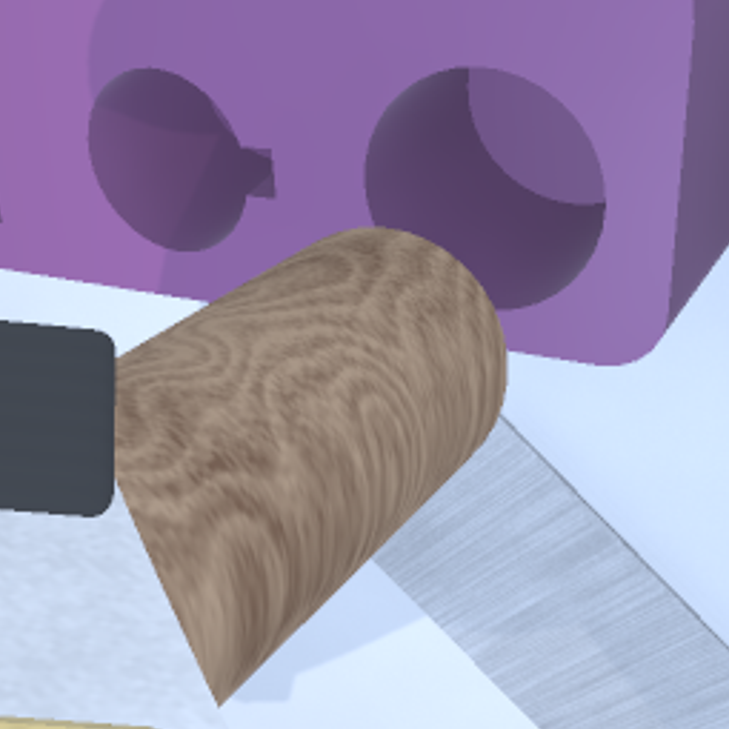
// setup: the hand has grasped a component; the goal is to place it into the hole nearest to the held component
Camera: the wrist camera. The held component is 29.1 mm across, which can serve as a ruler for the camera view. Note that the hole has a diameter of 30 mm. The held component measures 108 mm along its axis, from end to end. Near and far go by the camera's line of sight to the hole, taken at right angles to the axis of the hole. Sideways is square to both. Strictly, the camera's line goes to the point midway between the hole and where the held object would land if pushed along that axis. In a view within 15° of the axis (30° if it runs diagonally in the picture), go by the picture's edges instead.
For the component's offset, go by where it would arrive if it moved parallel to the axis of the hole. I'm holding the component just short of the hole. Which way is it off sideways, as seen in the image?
Right.
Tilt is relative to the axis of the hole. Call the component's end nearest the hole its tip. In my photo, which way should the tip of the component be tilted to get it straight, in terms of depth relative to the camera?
Toward the camera
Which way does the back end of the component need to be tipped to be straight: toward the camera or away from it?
The back end needs to be tipped away from the camera.
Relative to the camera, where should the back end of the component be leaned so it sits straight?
Away from the camera
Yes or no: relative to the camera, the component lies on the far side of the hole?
Yes
